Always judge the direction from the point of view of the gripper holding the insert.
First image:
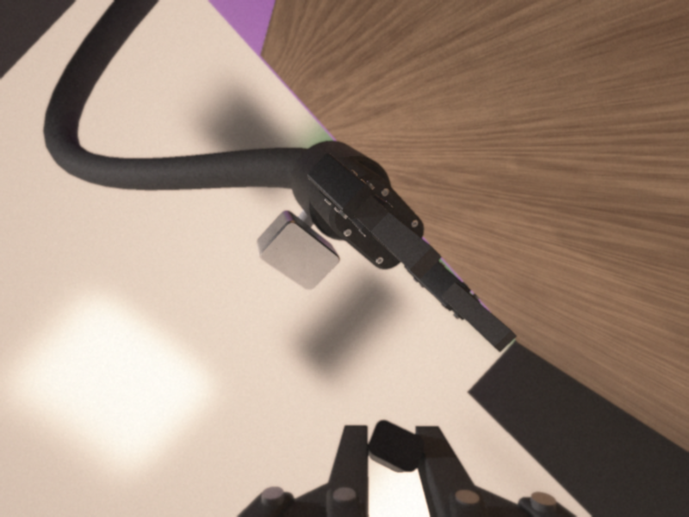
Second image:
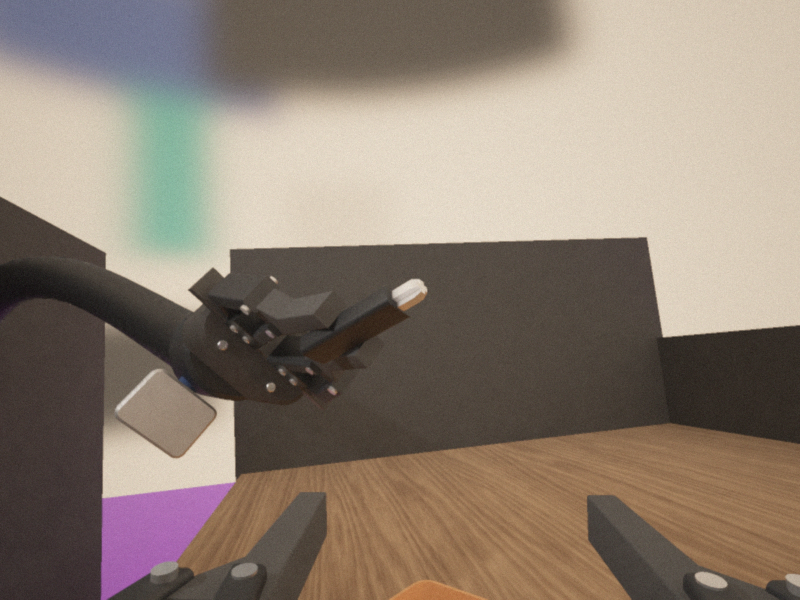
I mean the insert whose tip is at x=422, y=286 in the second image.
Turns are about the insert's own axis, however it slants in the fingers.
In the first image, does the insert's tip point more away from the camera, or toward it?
Away
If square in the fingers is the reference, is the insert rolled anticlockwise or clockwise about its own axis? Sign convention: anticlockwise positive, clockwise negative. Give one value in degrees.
-24.0
